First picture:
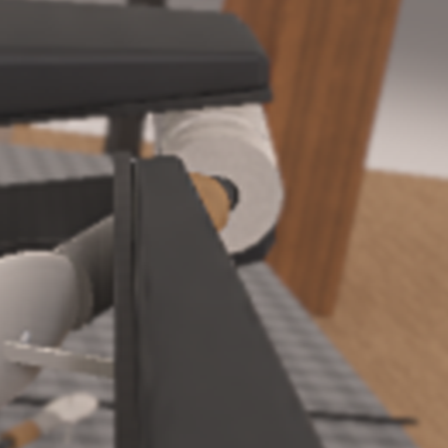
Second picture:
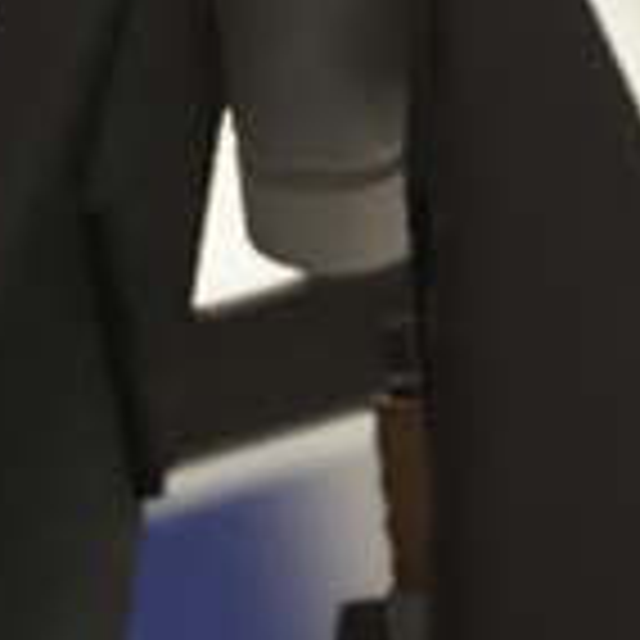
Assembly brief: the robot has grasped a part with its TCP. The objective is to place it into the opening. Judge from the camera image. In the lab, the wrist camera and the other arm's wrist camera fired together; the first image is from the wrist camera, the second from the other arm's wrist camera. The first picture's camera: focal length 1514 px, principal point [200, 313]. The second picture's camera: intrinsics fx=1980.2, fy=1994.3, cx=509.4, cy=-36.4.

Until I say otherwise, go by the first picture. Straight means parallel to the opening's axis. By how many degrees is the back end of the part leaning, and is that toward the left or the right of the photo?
28°, toward the left.

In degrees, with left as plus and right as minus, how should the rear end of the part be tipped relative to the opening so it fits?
-28°

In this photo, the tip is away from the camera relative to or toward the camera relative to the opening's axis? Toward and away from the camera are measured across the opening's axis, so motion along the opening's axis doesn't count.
Toward

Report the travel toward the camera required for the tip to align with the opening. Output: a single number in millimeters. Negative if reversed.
-3.6

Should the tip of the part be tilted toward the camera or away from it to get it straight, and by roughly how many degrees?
Toward the camera, 8°

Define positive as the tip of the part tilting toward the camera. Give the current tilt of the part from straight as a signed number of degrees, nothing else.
-8
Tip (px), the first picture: [221, 191]
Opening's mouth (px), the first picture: [219, 196]
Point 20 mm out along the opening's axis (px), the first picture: [232, 279]
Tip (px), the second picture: [406, 320]
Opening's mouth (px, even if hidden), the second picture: [341, 218]
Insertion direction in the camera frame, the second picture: [-0.05, -0.90, -0.43]
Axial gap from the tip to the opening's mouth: 8.0 mm
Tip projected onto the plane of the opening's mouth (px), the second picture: [398, 216]
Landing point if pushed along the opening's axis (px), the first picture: [216, 162]

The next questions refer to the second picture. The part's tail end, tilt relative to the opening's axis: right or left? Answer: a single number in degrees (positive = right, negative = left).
2
